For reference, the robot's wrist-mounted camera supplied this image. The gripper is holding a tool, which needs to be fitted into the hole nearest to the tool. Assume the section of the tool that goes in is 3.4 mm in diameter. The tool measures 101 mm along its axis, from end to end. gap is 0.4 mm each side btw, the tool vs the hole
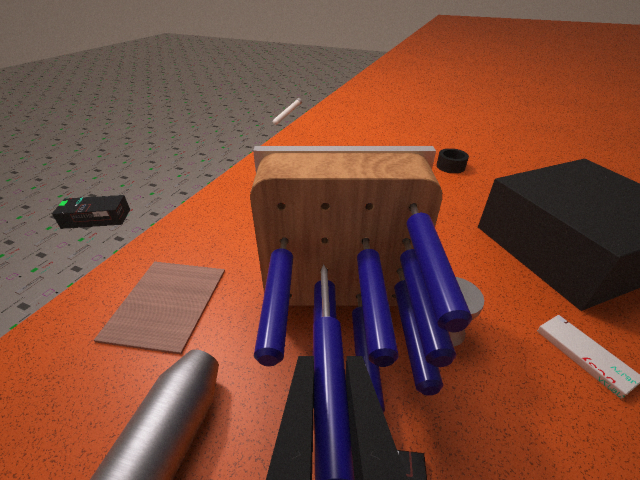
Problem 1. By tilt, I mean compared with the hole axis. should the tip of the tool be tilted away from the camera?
no

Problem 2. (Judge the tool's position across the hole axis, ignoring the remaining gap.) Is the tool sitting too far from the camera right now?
Yes

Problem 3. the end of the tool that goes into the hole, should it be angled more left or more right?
right

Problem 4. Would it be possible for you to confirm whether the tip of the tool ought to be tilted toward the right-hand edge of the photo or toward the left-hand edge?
It ought to be tilted toward the right-hand edge.
